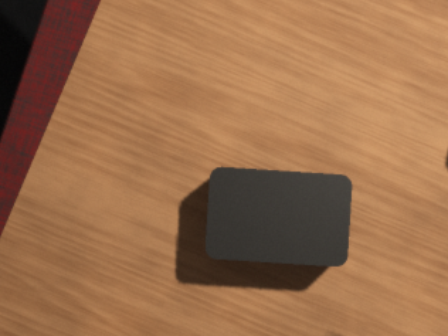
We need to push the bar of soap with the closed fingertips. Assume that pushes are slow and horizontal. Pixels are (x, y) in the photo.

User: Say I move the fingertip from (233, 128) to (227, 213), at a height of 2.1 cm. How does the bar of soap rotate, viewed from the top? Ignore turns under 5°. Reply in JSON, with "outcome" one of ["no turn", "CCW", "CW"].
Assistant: {"outcome": "CCW"}
